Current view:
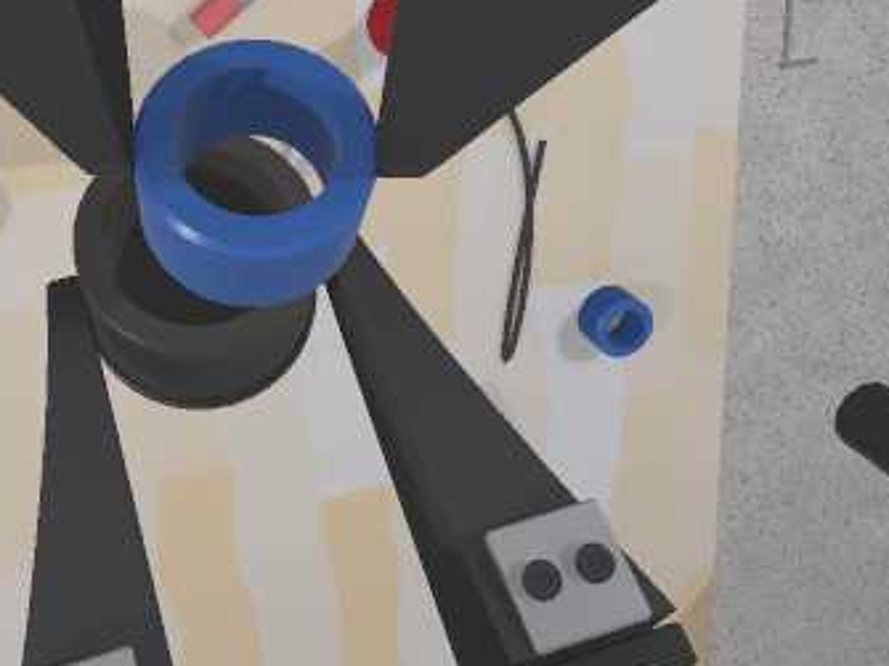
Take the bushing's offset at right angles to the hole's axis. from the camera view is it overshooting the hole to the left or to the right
to the right
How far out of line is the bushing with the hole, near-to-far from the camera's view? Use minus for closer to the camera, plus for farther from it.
-6 mm
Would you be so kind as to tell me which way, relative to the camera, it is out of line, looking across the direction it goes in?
Toward the camera
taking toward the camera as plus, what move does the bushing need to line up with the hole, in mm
-6 mm
